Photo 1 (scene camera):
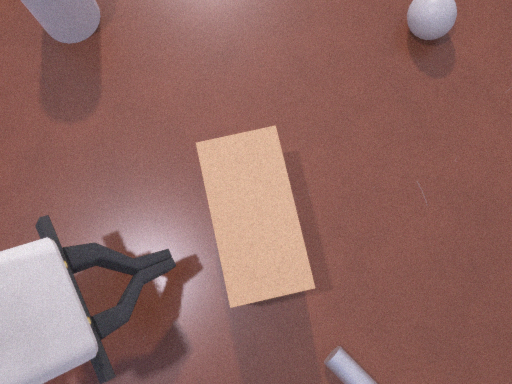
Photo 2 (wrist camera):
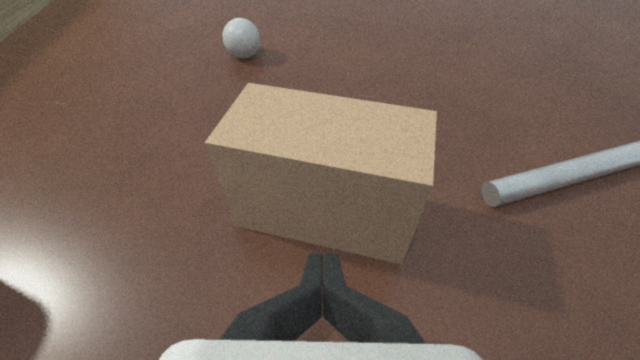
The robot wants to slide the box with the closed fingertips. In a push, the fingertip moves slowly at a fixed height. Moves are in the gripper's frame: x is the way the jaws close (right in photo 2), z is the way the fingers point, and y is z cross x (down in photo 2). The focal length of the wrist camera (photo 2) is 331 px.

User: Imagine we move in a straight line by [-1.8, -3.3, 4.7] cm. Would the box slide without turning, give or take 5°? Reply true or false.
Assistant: false

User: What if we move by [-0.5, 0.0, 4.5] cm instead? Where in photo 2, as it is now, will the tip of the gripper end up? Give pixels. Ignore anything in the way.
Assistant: [315, 229]
